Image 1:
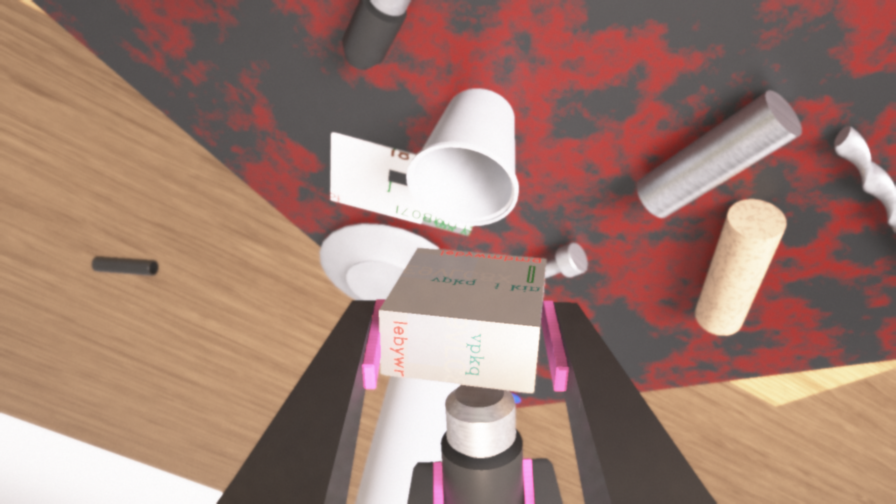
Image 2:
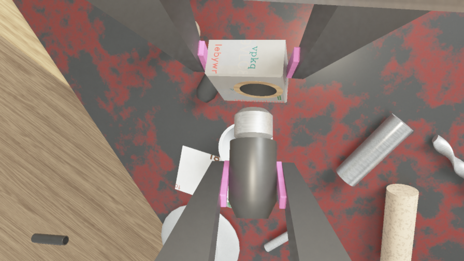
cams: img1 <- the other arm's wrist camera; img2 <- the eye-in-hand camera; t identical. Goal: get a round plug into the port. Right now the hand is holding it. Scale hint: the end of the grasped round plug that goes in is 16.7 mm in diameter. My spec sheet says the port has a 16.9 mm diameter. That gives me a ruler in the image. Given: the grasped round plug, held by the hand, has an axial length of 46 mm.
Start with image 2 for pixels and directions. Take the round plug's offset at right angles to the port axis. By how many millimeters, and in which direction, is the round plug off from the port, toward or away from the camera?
2.8 mm toward the camera
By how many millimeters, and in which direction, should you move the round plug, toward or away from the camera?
2.8 mm away from the camera
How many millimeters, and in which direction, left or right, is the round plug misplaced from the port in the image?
1.1 mm, left
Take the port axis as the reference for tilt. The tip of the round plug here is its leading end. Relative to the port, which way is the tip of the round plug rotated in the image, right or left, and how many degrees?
Left, 4 degrees
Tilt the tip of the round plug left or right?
Right
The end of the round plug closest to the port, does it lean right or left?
It leans left.
